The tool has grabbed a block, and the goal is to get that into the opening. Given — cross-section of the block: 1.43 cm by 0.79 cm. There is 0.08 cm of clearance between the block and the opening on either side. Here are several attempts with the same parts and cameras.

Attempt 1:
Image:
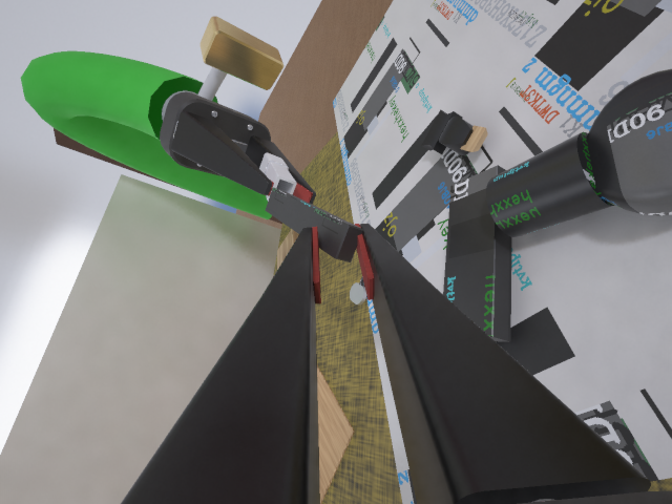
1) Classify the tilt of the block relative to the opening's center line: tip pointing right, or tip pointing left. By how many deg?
14° left
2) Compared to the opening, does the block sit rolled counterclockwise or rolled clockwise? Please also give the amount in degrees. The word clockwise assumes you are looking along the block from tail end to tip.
1° clockwise
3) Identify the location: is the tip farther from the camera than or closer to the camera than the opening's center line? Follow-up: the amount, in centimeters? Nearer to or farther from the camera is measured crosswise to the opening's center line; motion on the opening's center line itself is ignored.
0.4 cm closer
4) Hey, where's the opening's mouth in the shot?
(282, 192)
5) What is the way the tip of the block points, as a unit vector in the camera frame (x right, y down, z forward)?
[-0.48, -0.32, 0.82]

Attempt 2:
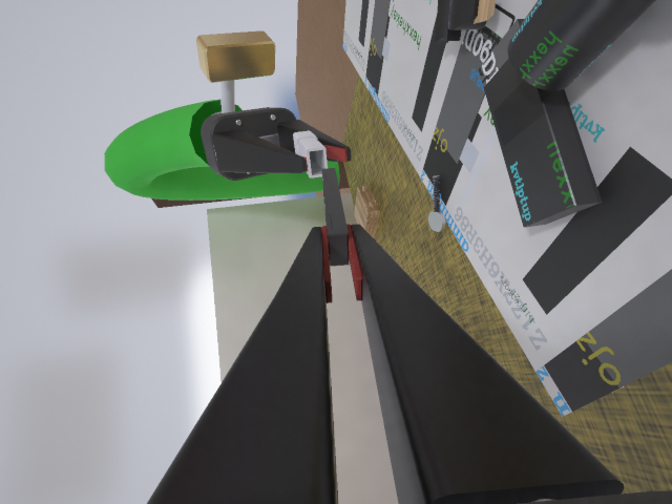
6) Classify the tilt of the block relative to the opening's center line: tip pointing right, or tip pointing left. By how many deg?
8° right
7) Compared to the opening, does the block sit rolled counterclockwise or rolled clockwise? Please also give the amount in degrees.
2° clockwise
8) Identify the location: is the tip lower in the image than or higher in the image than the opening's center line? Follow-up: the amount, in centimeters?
0.4 cm lower
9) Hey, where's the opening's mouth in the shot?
(317, 162)
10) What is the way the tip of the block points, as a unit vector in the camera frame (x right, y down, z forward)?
[-0.06, -0.50, 0.87]

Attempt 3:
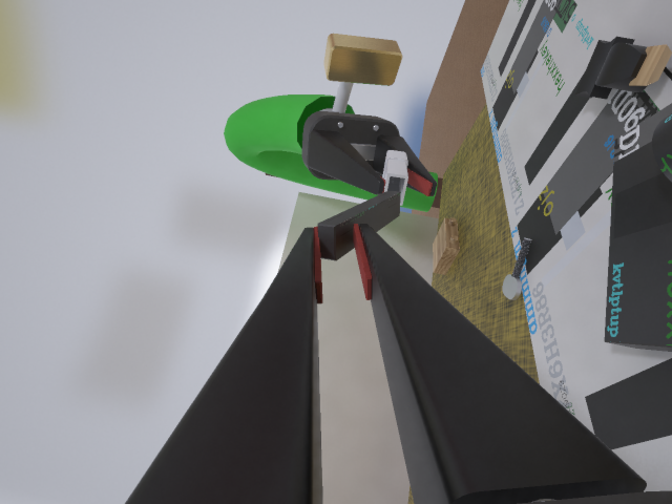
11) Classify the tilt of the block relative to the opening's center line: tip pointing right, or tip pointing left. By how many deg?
18° right
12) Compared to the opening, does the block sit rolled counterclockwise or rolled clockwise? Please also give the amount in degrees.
9° counterclockwise
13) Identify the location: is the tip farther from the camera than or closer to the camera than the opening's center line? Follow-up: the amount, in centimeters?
0.4 cm farther
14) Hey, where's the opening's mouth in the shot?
(395, 189)
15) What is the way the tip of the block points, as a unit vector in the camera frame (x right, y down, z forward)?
[0.45, -0.30, 0.84]

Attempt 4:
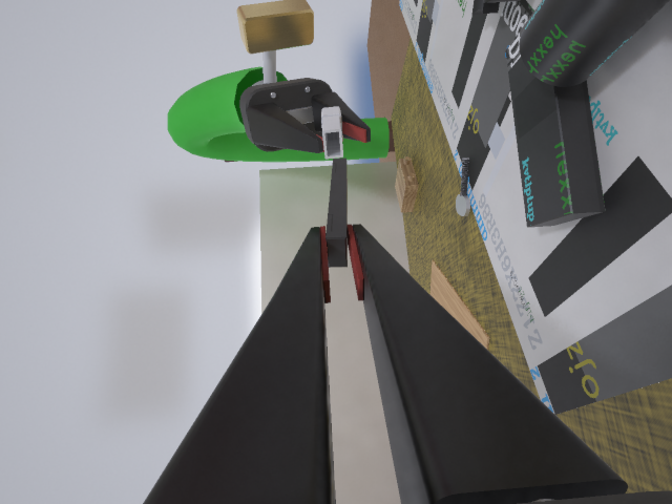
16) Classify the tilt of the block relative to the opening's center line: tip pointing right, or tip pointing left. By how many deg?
3° right
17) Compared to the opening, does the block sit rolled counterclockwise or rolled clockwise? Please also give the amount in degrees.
3° clockwise
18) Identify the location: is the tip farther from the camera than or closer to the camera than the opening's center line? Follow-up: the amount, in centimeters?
0.4 cm farther
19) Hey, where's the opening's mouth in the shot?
(333, 144)
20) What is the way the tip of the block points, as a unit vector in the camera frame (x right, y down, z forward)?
[0.03, -0.57, 0.82]
